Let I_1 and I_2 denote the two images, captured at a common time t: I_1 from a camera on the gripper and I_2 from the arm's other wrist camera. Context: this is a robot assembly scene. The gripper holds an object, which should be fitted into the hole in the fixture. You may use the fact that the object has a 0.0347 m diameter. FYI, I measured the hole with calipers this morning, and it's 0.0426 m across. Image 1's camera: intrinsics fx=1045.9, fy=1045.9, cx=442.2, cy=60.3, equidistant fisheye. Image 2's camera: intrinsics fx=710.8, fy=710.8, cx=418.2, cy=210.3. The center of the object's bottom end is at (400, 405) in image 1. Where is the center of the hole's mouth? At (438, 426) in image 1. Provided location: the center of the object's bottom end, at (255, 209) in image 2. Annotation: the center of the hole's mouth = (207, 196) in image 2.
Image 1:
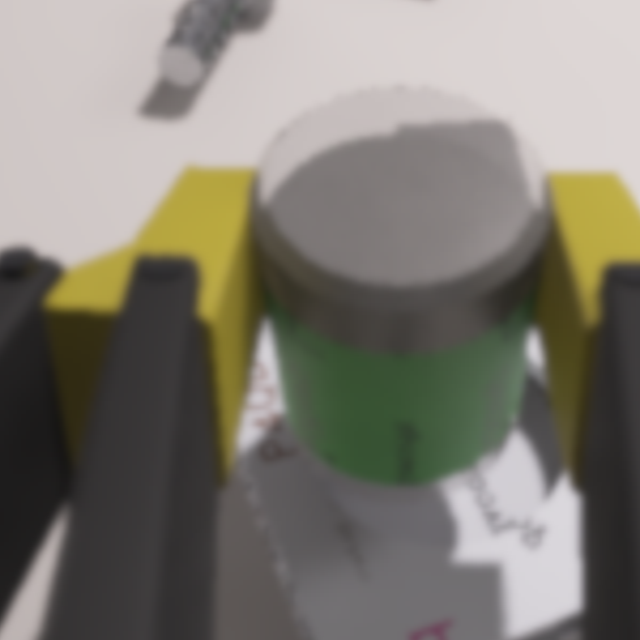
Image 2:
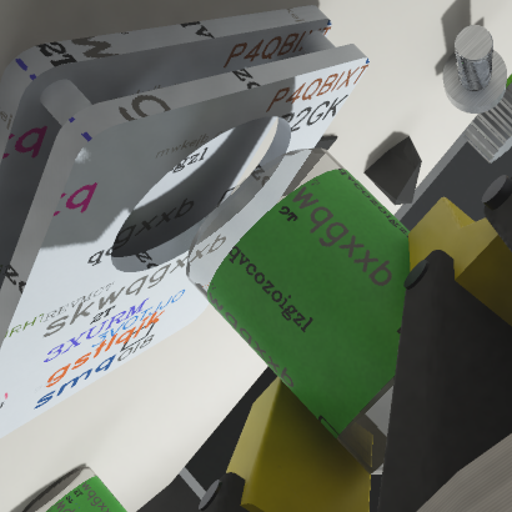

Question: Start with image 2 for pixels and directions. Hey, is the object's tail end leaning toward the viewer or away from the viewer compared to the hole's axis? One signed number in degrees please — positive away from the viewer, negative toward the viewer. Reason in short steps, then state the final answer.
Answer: If it were straight, the object would be seen about 74° from end-on
It's seen about 71° from end-on
Its tail end leans 74 - 71 = 3° toward the viewer, so its leading end points away from the viewer
Answer: -3

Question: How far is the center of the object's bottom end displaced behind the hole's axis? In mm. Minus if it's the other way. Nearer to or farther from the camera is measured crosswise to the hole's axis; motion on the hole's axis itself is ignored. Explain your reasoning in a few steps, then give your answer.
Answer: Image 2: leading end at (255, 209), hole at (207, 196)
Image 1: leading end at (400, 405), hole at (438, 426)
Let g be the gap along the axis, d the offset away from image 2's camera, and s the offset to the right in image 2
s ≈ 4.9 mm
In image 2 it looks 7.5 mm out along the axis: 0.94 g + 0.33 d - 0.01 s = 7.5
In image 1 it looks 2.4 mm out along the axis: 0.52 g + 0.82 d + 0.23 s = 2.4
Solving: g = 9.6 mm, d = -4.6 mm
Answer: -4.6
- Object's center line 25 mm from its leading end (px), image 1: (400, 310)
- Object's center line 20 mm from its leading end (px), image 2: (328, 284)
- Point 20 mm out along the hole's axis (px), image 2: (276, 270)
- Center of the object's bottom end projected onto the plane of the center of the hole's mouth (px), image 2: (221, 173)
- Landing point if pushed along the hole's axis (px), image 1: (398, 438)

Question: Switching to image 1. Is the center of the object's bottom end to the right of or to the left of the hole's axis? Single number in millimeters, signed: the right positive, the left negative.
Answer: -6.1
